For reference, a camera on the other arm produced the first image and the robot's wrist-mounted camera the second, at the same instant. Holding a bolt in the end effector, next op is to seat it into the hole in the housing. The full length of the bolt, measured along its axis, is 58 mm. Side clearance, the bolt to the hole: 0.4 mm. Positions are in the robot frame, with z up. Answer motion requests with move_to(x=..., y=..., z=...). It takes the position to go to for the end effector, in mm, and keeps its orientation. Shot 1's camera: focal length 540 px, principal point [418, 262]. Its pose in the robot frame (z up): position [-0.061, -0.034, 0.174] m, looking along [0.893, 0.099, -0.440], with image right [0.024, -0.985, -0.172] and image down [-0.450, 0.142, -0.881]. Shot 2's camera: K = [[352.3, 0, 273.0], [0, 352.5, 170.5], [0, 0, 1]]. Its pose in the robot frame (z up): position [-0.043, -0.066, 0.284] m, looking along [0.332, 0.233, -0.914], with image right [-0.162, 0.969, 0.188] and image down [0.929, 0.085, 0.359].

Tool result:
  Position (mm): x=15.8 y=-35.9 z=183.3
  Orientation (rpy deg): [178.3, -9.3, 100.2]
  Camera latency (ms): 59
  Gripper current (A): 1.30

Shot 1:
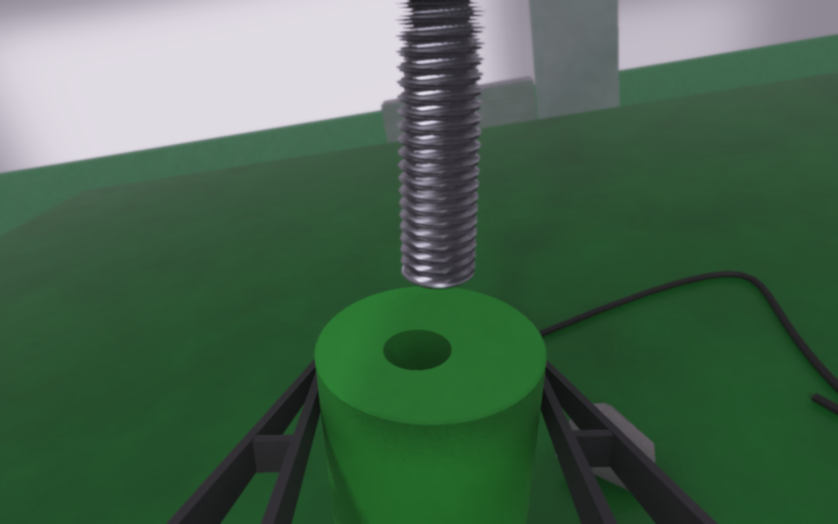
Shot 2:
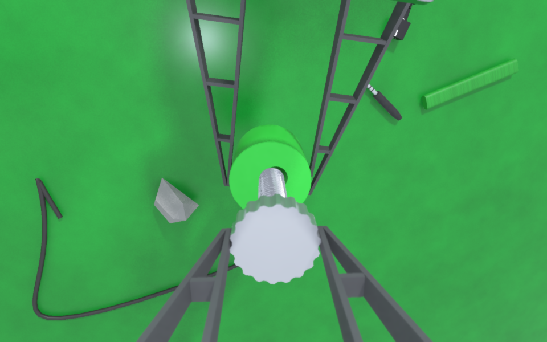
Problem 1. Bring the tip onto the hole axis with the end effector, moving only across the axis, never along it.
move_to(x=22.3, y=-32.3, z=183.9)
